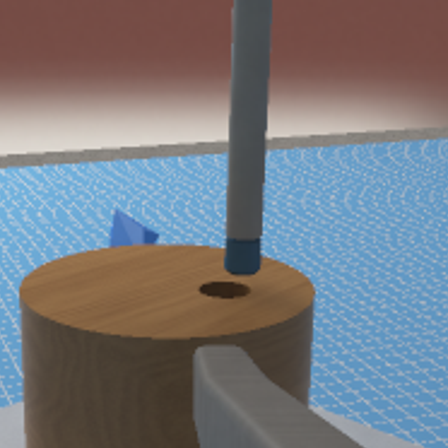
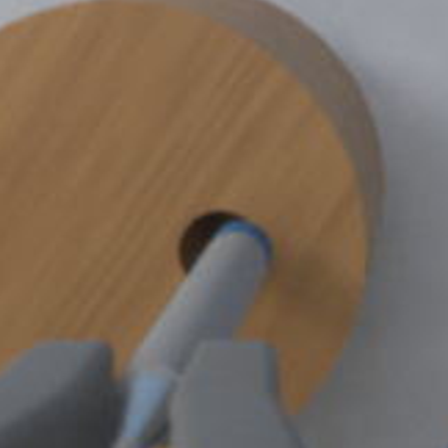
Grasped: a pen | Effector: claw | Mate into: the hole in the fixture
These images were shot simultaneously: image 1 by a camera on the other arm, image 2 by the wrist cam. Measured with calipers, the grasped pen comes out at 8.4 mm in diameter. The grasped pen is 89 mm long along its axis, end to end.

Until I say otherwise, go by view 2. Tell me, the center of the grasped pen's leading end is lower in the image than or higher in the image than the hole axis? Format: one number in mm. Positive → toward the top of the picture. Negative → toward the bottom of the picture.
1.5
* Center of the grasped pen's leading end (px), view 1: [242, 271]
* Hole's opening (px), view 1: [224, 289]
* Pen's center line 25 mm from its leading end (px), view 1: [246, 166]
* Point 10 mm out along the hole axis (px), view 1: [225, 248]
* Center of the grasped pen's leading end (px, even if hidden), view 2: [243, 248]
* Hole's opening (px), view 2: [221, 252]
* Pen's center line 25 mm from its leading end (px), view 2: [218, 291]
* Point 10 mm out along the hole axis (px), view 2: [210, 268]
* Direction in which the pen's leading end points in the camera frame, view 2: [0.00, -0.19, 0.98]
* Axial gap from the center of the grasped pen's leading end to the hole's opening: 4.2 mm
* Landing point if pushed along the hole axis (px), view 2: [247, 242]
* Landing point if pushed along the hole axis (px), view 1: [241, 288]
